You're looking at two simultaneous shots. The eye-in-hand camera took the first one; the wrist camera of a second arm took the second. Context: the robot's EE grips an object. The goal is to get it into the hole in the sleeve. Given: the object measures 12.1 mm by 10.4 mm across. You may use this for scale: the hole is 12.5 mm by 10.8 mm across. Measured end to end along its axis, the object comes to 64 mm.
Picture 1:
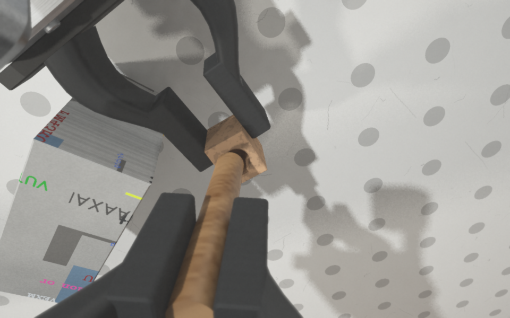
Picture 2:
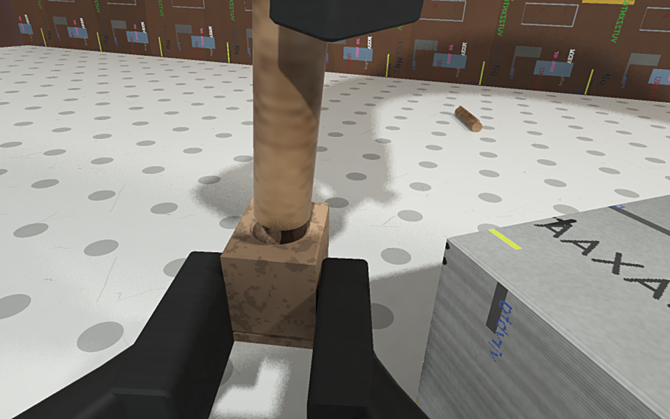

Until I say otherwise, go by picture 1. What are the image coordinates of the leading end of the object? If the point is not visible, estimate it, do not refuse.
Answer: (230, 164)

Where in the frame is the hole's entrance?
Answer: (236, 161)

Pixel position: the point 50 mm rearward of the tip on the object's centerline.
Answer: (205, 263)

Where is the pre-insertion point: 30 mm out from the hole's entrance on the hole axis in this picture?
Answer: (239, 207)

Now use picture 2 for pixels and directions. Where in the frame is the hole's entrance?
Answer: (280, 226)

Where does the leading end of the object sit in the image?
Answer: (282, 211)

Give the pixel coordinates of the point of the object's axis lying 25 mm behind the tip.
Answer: (288, 79)

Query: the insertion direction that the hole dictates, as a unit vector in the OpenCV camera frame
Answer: [-0.02, 0.84, 0.54]

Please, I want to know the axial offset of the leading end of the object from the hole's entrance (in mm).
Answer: 5.4 mm

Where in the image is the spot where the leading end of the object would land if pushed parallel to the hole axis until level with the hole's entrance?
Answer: (283, 235)

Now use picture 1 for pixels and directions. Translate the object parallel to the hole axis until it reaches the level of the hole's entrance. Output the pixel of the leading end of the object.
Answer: (230, 157)

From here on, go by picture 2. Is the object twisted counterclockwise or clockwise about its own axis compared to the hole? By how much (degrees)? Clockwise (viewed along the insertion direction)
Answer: 0 degrees

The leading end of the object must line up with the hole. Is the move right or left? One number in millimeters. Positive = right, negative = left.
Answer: -0.6

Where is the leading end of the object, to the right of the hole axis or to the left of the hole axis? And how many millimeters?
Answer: right, 0.6 mm

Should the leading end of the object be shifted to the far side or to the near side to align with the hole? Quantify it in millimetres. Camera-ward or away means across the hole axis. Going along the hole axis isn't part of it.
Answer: far side, 3.2 mm

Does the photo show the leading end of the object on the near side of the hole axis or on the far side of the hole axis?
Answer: near side

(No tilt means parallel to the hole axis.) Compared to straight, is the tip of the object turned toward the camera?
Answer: No

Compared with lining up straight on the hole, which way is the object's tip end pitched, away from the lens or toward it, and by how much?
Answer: Away from the lens, 6°

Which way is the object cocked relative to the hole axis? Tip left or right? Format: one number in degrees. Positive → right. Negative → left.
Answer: -5

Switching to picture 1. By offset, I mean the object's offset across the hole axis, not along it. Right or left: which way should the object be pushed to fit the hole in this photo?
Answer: It should be pushed to the right.

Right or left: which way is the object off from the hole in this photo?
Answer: It's off to the left.

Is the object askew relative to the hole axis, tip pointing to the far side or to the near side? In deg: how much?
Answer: far side, 1 degree

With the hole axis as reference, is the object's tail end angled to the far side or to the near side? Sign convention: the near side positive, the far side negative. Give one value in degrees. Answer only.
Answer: 1
